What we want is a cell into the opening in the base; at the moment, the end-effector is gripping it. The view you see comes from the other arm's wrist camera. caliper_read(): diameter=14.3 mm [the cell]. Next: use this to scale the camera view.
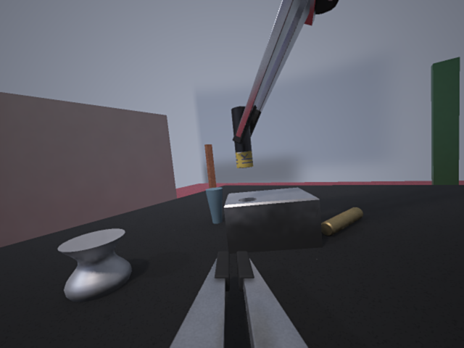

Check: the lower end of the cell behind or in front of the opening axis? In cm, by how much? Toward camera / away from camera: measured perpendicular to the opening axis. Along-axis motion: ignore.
Unclear from this view: somewhere between 1.10 cm in front and 0.70 cm behind. I'd look again from closer, or from another side.
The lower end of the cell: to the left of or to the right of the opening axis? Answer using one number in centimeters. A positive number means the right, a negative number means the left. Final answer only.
0.02
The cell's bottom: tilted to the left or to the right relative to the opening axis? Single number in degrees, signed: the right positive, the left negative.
0
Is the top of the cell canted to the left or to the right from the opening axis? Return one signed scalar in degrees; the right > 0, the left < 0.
0
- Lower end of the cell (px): (245, 167)
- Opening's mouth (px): (247, 199)
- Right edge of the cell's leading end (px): (253, 166)
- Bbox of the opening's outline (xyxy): [238, 197, 257, 201]
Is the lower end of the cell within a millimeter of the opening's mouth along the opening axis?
No
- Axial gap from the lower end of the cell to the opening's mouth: 2.82 cm
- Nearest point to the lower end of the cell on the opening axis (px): (244, 167)
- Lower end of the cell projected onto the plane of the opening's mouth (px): (248, 199)
